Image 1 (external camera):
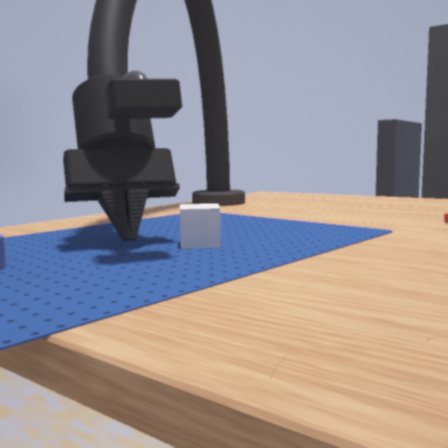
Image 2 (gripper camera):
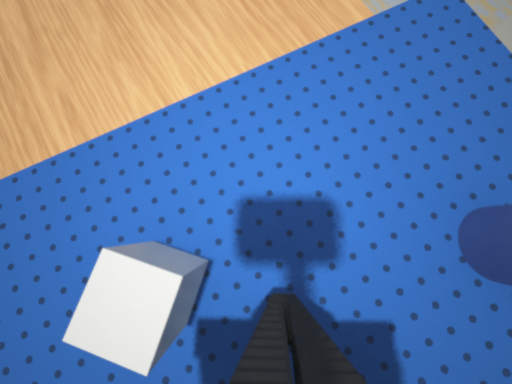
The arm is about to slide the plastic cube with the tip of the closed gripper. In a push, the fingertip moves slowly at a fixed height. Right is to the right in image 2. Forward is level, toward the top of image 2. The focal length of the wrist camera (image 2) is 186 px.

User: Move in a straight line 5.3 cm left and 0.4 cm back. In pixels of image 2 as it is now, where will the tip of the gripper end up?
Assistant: [181, 303]

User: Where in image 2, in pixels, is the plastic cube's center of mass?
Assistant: [150, 292]

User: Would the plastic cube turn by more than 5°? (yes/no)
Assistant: yes

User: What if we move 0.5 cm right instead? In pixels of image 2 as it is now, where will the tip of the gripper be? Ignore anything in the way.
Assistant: [292, 296]

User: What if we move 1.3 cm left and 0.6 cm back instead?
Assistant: [258, 309]

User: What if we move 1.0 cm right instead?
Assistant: [303, 296]
